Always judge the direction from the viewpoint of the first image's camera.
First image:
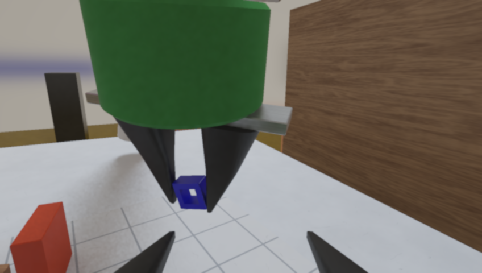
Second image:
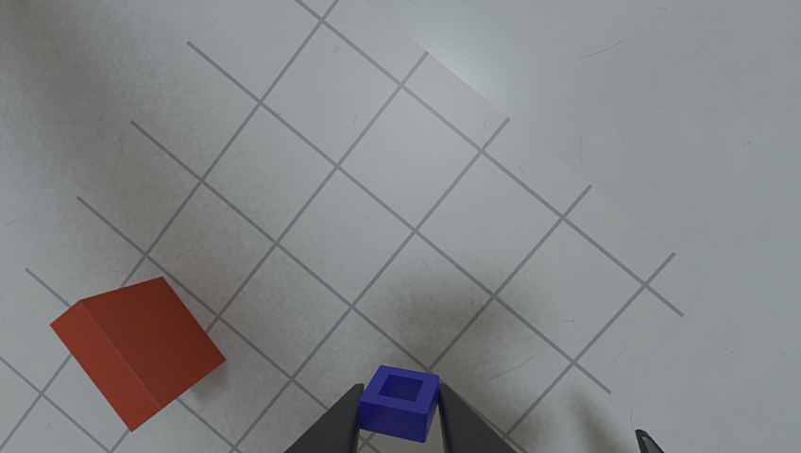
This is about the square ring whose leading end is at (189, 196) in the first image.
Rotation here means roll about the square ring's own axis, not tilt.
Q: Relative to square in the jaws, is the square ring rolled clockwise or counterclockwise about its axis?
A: counterclockwise
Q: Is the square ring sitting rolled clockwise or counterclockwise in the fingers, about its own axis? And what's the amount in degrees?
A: 16° counterclockwise
